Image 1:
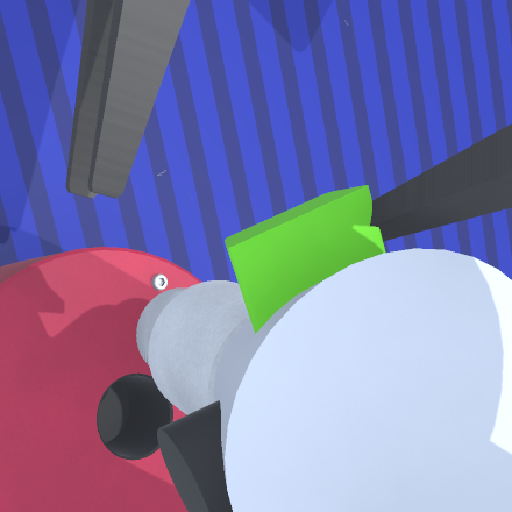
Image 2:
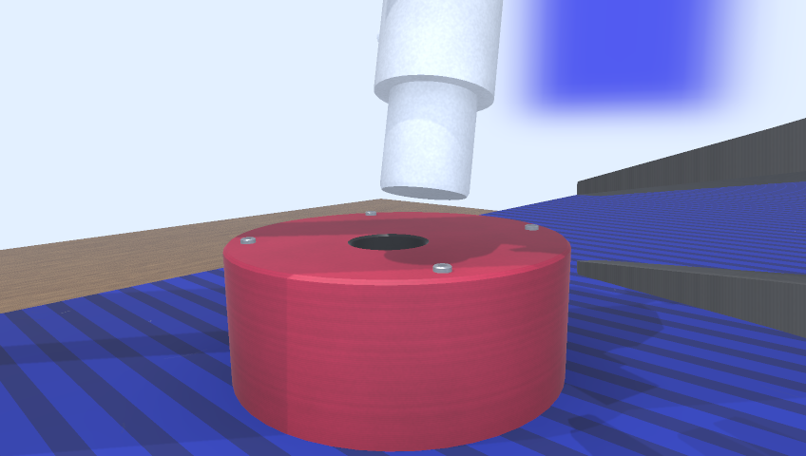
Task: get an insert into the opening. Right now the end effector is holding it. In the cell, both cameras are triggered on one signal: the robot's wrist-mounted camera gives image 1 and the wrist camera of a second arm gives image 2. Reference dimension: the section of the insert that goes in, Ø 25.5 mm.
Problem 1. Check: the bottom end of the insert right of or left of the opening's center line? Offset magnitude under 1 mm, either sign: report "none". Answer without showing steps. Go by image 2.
right
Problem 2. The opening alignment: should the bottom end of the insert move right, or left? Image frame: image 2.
left
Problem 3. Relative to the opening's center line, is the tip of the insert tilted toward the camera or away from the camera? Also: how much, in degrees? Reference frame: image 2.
toward, 13.8°
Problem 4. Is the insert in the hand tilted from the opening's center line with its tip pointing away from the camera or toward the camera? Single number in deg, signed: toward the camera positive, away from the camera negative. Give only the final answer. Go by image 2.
+13.8
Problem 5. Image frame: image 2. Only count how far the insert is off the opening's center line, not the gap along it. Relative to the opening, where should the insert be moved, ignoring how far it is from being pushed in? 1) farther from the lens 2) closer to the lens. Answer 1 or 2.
1
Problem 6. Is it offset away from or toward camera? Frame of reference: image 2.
Toward
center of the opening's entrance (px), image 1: (135, 416)
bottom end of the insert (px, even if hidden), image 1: (177, 332)
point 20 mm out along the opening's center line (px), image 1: (169, 424)
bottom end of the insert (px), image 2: (424, 193)
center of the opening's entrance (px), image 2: (388, 241)
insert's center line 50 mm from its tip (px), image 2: (440, 23)
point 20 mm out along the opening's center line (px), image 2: (387, 181)
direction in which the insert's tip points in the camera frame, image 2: [-0.10, 0.99, -0.06]
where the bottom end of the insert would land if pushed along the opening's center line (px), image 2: (424, 257)
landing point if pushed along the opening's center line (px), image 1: (145, 331)
